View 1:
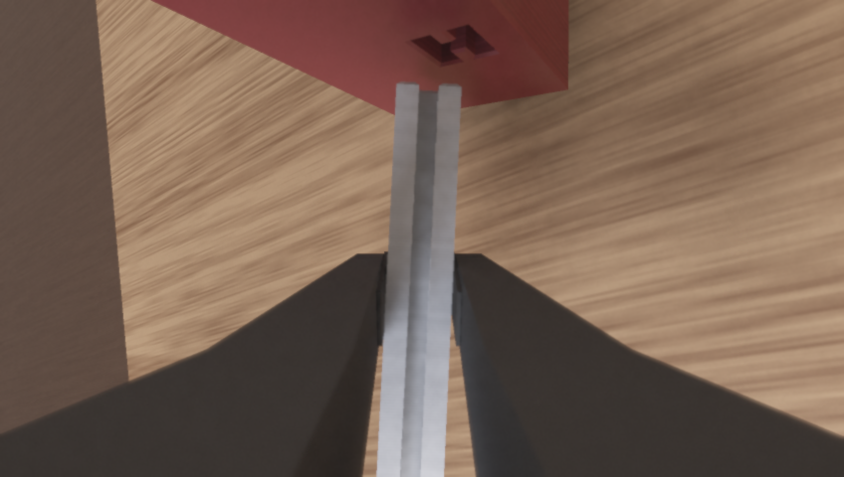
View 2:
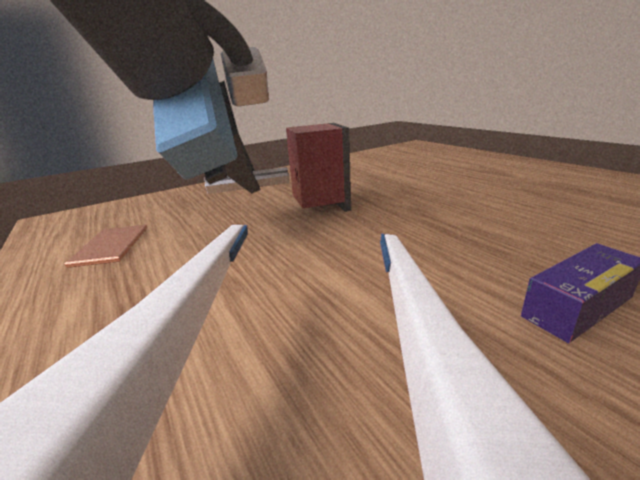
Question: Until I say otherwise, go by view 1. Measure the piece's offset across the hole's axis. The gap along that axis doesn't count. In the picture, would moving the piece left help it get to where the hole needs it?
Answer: No

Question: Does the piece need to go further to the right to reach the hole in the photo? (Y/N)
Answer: Y

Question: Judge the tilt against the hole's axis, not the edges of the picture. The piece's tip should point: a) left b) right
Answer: a

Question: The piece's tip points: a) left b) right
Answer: b

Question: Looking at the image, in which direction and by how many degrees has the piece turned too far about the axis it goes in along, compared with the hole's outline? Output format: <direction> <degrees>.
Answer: clockwise 32

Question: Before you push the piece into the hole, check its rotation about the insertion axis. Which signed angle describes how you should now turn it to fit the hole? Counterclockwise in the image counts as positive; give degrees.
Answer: +32°

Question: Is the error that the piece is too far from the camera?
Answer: Yes

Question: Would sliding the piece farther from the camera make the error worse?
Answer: Yes
